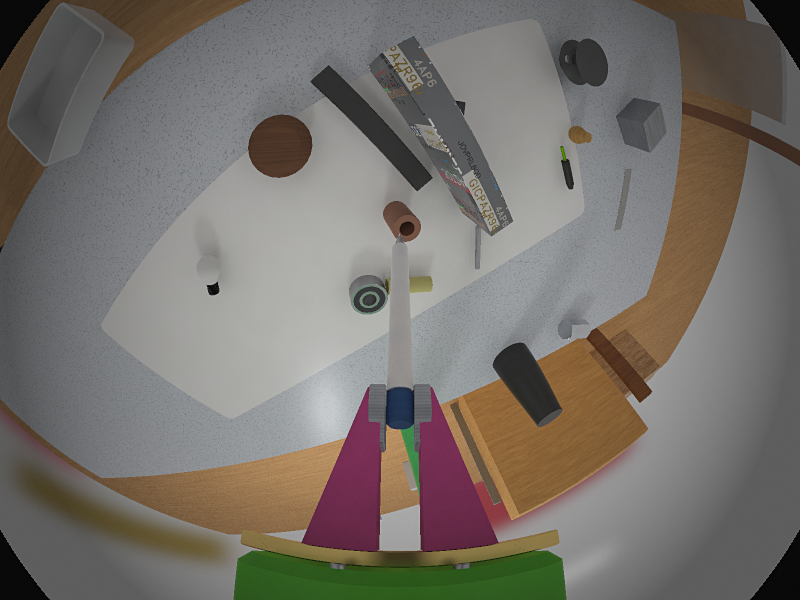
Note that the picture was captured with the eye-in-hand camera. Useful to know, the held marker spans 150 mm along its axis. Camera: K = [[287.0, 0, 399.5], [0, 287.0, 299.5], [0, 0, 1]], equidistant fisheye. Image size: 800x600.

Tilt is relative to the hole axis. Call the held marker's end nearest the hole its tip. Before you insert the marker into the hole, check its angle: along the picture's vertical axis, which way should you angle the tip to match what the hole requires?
Down
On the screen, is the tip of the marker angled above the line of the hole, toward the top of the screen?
Yes
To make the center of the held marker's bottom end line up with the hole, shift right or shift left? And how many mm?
7.6 mm right
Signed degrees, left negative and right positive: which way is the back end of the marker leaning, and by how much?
-14.7°
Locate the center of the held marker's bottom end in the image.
[399, 234]
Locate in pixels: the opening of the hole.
[407, 228]
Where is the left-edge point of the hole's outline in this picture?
[399, 229]
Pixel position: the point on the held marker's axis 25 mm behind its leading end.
[399, 251]
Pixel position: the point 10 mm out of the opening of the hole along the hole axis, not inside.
[410, 233]
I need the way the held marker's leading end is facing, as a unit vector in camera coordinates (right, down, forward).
[0.00, -0.67, 0.75]
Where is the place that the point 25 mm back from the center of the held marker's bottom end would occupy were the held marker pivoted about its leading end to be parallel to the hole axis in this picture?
[409, 248]
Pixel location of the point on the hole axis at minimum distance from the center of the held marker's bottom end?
[409, 231]
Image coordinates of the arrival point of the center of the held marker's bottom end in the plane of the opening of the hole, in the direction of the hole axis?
[397, 230]
